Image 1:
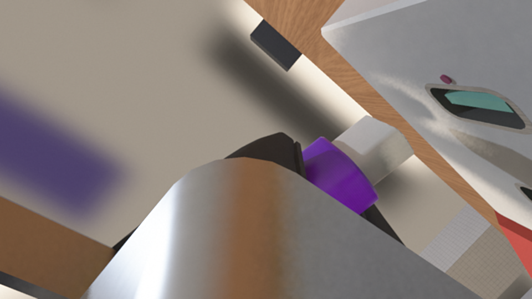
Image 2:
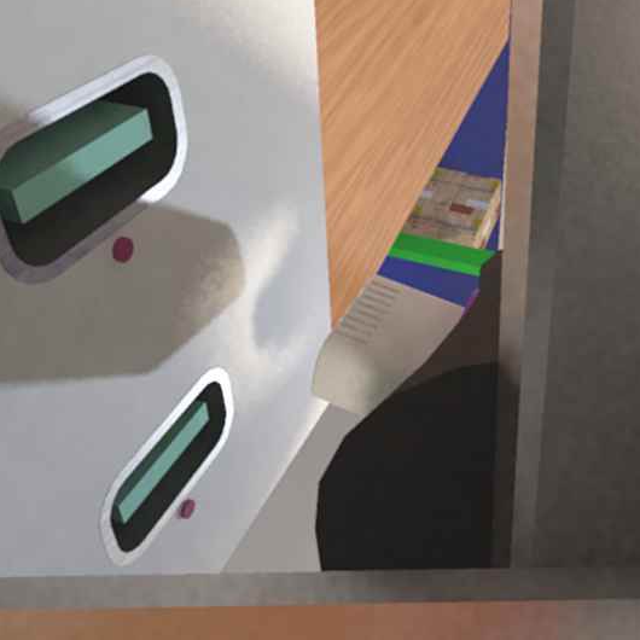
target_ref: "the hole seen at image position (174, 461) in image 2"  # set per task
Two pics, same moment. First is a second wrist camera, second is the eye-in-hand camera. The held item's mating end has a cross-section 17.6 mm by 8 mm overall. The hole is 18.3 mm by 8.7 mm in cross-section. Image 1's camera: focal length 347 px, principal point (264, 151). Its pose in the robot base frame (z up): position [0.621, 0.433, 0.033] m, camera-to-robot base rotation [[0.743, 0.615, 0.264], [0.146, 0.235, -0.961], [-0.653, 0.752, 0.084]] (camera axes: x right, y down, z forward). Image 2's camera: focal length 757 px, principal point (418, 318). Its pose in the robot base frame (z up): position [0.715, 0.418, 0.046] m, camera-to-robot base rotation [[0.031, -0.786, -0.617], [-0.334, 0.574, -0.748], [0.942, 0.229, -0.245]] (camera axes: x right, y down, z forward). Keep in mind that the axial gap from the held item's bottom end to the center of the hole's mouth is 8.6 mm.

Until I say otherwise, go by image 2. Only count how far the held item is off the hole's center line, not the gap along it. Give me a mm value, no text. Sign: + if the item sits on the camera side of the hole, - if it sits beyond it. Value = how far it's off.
-11.8

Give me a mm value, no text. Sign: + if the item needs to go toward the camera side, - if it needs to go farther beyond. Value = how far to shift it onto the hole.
11.8

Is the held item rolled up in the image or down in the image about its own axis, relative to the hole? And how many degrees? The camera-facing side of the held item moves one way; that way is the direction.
Up, 5°

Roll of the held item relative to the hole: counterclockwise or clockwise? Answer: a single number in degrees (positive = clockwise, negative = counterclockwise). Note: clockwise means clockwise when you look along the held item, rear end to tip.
5

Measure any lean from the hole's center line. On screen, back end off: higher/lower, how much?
Lower, 6°

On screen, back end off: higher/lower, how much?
Lower, 6°

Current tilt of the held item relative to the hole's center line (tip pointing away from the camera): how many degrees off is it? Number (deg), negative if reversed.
-8
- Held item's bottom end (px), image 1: (388, 132)
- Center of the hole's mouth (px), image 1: (472, 106)
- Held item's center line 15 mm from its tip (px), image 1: (337, 172)
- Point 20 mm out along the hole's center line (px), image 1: (392, 193)
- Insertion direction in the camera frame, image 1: [0.65, -0.75, -0.08]
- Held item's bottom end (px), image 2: (344, 331)
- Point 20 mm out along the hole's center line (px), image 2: (366, 522)
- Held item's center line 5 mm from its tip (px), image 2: (385, 347)
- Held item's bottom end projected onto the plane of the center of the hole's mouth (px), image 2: (275, 314)
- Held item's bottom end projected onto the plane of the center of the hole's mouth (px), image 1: (414, 104)
